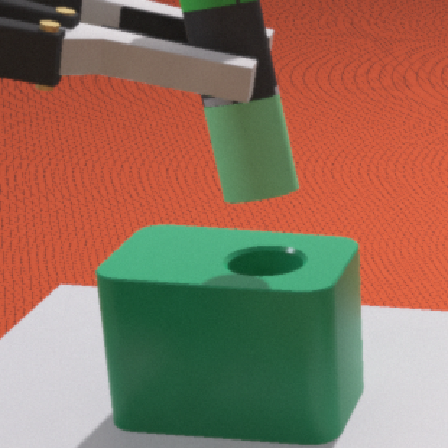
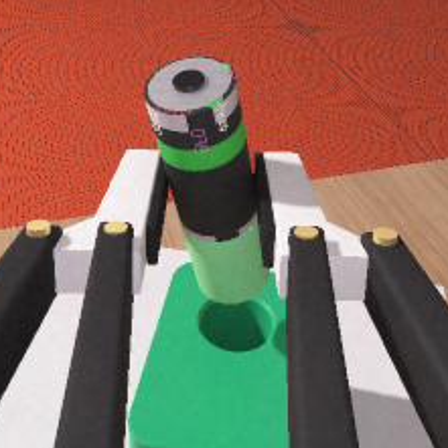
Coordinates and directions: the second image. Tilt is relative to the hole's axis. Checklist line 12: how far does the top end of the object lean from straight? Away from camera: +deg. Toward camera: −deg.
-11°

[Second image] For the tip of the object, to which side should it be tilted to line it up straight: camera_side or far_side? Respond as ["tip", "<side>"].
["tip", "camera_side"]

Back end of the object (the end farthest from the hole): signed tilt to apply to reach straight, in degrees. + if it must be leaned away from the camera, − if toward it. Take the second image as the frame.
11°

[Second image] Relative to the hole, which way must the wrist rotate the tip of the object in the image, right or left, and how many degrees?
Left, 10 degrees

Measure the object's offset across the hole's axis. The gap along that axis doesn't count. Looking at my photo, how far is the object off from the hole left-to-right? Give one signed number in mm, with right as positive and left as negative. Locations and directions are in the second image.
-2 mm
